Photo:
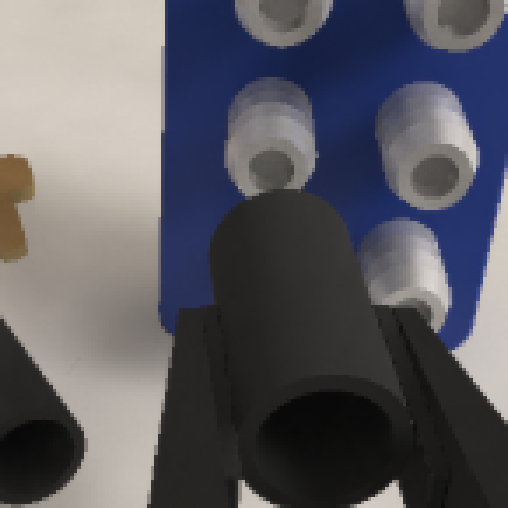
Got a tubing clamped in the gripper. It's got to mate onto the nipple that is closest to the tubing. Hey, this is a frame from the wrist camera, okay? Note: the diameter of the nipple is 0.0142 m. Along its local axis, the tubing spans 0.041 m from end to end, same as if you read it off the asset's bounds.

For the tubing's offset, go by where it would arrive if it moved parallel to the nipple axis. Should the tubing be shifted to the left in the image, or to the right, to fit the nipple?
It should be shifted to the left.
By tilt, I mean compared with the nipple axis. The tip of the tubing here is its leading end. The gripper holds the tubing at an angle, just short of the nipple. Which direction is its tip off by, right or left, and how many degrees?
Left, 6 degrees
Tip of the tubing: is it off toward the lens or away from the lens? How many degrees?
Toward the lens, 2°
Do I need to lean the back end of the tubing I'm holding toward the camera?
Yes.
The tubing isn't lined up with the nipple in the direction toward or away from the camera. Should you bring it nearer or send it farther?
Farther
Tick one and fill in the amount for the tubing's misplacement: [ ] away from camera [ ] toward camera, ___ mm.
Toward camera, 2 mm
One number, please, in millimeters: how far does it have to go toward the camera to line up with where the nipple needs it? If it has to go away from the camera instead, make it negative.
-2 mm
